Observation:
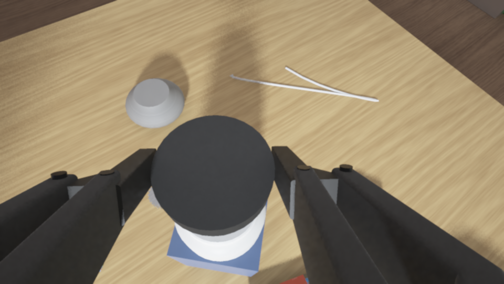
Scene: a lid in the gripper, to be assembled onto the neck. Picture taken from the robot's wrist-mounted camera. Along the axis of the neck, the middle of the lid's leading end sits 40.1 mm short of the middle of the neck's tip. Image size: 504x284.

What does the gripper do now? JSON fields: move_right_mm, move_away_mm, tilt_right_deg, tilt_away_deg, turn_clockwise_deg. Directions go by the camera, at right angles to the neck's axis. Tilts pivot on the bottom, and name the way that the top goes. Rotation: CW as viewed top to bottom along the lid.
{"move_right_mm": -0.1, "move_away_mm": -0.4, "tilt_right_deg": 0, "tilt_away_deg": 0, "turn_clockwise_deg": 0}
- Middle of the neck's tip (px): (219, 201)
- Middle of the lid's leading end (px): (215, 178)
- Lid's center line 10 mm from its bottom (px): (214, 170)
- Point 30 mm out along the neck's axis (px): (216, 185)
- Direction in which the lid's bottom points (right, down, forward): [-0.06, 0.46, 0.88]
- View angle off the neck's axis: 15.9°
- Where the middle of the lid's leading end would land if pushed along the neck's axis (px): (219, 200)
